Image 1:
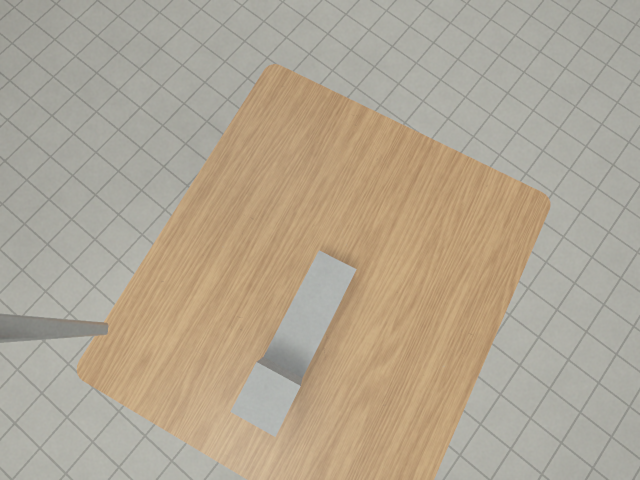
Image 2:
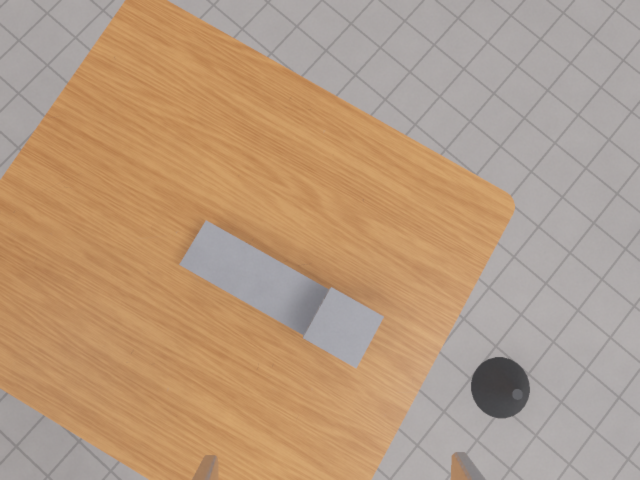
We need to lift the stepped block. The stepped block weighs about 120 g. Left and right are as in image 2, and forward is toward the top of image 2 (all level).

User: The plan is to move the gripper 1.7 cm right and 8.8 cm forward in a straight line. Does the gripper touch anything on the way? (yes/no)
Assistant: no
